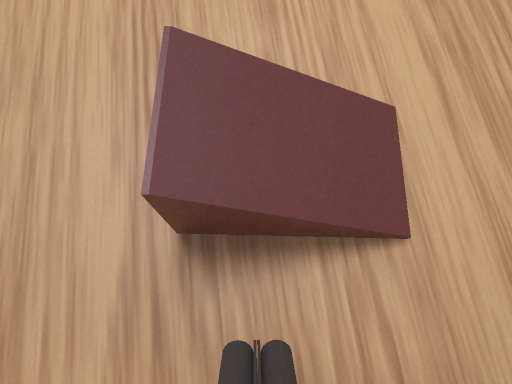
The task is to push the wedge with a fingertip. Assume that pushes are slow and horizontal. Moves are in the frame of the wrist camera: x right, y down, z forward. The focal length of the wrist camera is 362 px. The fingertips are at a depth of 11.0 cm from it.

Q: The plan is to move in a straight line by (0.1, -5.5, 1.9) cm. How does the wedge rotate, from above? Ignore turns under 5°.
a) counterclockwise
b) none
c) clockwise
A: b

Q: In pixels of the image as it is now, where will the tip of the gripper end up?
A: (259, 192)

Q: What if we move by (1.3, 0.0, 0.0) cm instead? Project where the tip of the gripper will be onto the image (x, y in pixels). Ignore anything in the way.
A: (300, 373)
